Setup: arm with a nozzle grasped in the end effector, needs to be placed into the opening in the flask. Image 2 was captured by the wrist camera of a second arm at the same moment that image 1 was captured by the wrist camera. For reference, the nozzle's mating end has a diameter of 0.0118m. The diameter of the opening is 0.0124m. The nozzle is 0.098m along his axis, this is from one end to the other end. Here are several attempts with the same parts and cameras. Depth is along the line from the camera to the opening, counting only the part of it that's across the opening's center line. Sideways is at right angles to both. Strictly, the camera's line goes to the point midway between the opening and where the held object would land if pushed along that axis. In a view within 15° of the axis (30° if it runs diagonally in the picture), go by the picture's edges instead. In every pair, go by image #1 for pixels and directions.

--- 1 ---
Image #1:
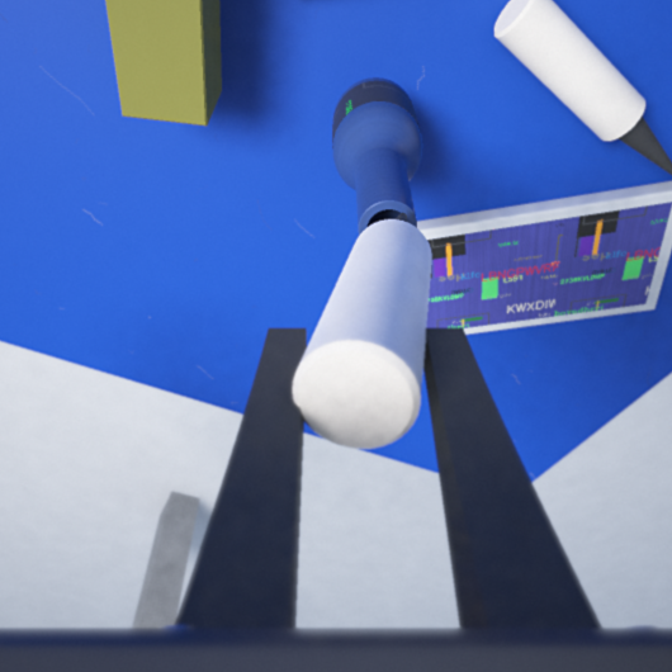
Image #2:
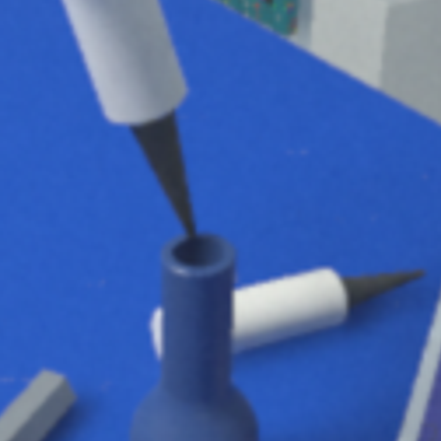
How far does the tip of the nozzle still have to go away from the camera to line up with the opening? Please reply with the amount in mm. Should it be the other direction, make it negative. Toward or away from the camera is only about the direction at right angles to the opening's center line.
3.4
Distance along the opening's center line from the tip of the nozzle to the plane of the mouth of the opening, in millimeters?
0.9 mm

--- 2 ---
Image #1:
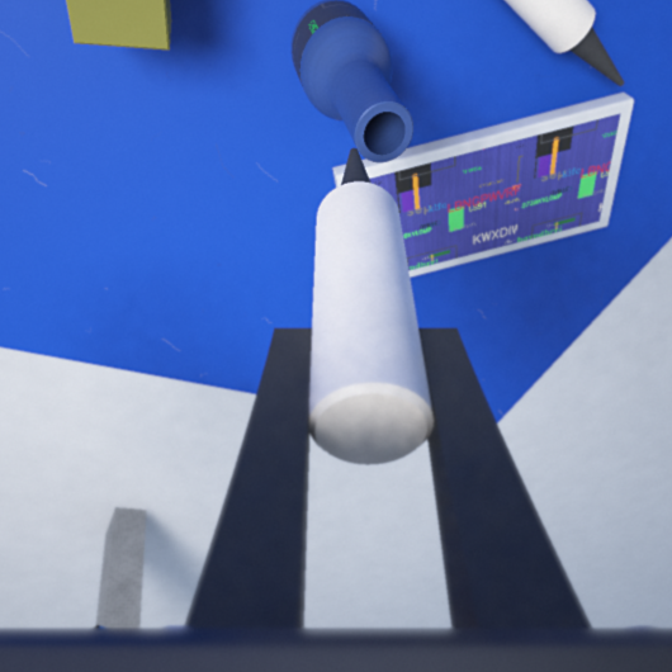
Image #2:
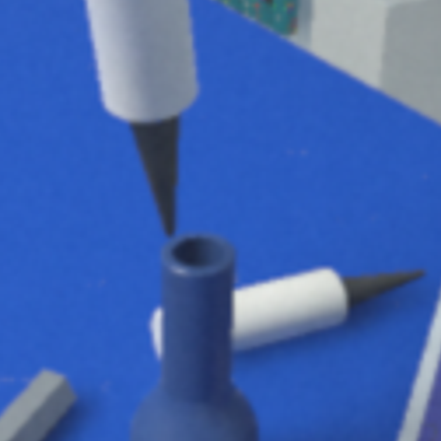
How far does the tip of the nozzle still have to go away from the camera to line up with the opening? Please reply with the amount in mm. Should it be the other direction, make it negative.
6.0
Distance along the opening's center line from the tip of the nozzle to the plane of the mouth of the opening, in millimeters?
11.0 mm

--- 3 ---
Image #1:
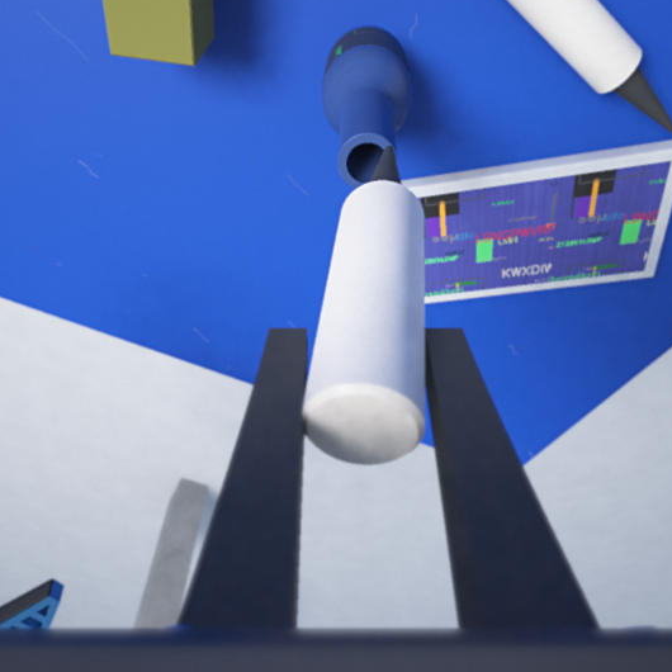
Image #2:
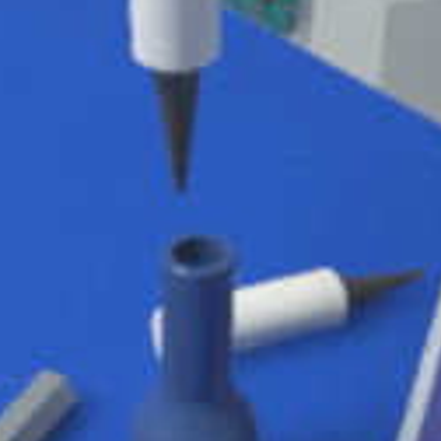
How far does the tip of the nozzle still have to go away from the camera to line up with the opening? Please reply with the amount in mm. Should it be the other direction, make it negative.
8.1
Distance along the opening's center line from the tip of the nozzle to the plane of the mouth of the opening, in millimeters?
10.7 mm

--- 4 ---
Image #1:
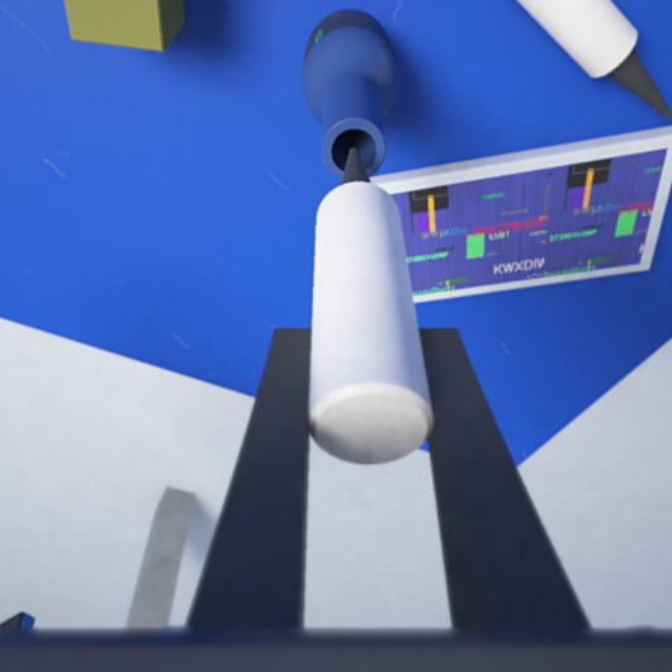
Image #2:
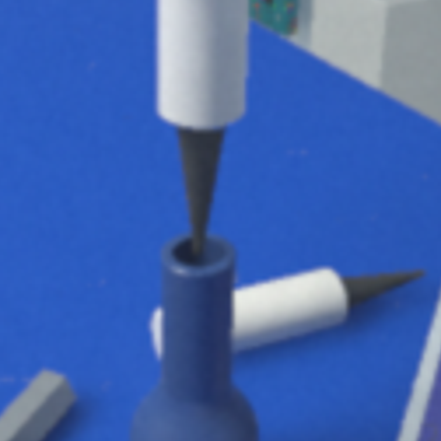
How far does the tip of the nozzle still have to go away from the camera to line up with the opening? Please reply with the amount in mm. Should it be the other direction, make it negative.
0.0
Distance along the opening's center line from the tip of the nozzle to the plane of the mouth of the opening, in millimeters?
0.2 mm
